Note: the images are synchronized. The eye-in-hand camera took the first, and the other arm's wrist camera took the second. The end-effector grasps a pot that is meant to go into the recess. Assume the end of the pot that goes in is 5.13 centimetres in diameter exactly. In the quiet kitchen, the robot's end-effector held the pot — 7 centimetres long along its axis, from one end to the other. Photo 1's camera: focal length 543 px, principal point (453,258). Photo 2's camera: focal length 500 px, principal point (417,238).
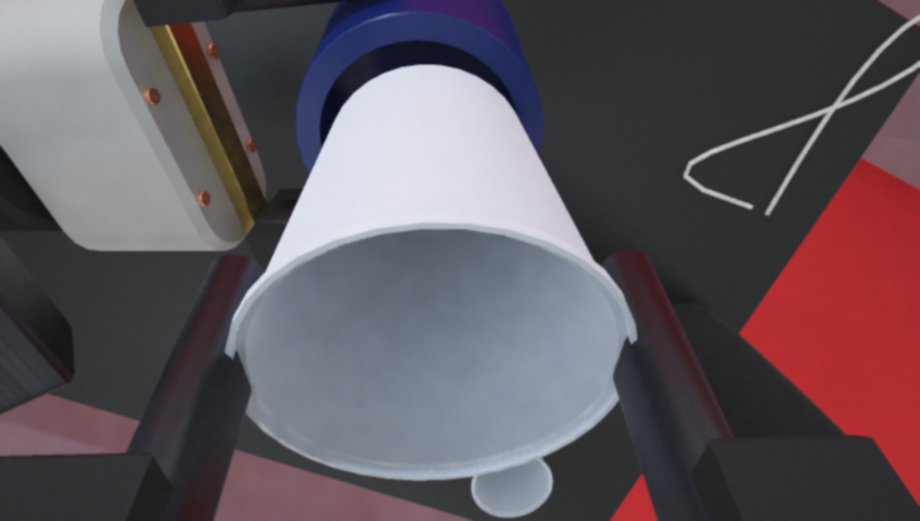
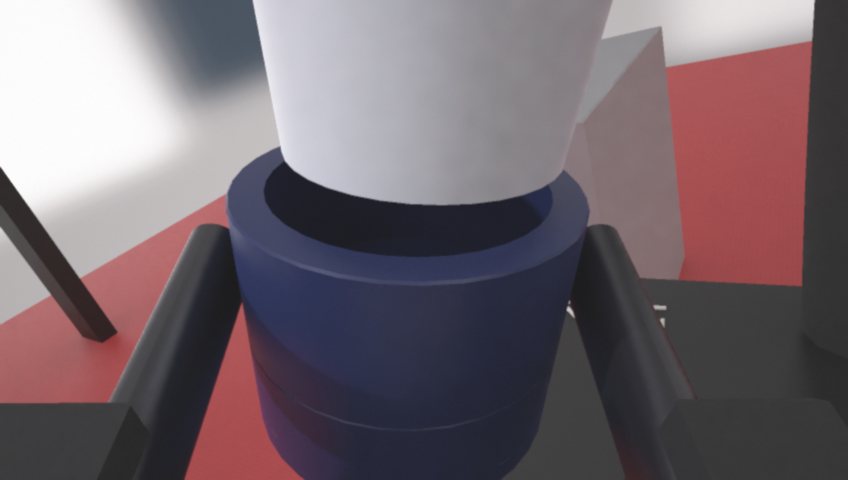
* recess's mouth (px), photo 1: (420,141)
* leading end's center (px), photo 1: (428,161)
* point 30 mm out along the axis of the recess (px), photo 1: (419,206)
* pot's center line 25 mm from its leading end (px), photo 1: (430,218)
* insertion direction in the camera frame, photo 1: [-0.04, -0.65, 0.76]
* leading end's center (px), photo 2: (423,145)
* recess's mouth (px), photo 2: (409,181)
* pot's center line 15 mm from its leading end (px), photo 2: (427,61)
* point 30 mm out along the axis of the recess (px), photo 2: (415,9)
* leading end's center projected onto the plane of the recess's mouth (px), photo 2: (422,178)
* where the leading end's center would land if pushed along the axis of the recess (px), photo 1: (428,148)
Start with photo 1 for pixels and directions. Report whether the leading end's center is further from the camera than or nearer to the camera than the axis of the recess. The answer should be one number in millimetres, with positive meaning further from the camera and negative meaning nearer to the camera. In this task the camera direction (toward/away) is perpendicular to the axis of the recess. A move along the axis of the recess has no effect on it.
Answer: 2
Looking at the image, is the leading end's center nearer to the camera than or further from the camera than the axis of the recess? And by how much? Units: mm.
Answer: 2 mm further
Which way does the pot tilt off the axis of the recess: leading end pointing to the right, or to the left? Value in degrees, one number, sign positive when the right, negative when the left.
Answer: -1
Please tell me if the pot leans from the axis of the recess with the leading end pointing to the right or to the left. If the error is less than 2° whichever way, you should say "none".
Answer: none
